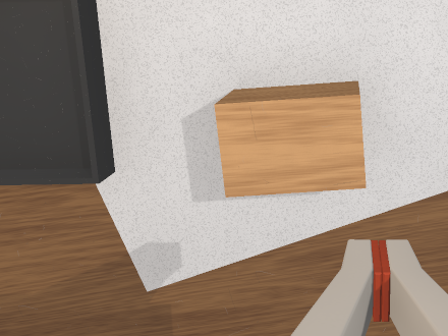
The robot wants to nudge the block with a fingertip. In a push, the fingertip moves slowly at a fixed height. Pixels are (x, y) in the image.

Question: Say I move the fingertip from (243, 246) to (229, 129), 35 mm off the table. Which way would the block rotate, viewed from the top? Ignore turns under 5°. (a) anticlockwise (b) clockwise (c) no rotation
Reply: b

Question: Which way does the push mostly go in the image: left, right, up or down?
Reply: up
